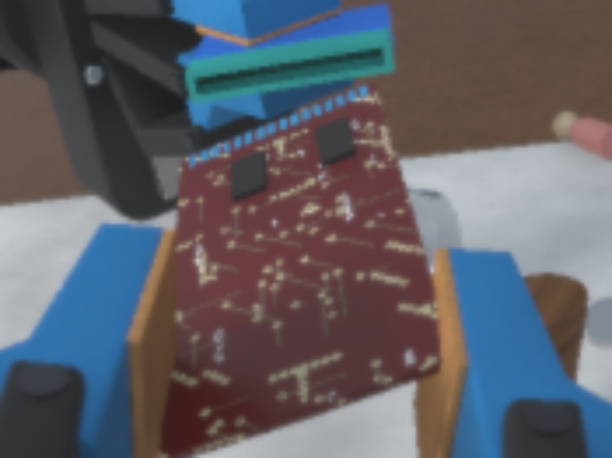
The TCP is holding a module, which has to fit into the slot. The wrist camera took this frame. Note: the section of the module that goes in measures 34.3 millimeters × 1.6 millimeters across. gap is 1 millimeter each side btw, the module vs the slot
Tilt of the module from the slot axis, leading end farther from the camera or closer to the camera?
Closer

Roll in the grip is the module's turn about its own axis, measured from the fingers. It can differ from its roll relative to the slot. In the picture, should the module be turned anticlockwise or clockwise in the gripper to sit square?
clockwise

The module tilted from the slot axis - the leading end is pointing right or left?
Left

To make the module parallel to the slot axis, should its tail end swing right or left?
Left

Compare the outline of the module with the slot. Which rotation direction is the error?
Counterclockwise

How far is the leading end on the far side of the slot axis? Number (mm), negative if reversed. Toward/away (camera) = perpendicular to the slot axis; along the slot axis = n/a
0.1

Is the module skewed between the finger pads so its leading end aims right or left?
Left
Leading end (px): (277, 124)
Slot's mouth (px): (288, 71)
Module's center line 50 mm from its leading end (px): (295, 311)
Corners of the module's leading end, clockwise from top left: (181, 159), (373, 81), (376, 89), (185, 166)
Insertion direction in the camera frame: [0.07, -0.46, 0.89]
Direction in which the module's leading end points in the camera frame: [-0.06, -0.53, 0.84]
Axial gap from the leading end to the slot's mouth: 26.1 mm
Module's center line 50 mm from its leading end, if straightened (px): (240, 282)
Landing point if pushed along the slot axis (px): (290, 72)
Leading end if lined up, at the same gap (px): (275, 123)
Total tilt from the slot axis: 9 deg
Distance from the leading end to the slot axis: 0.4 mm
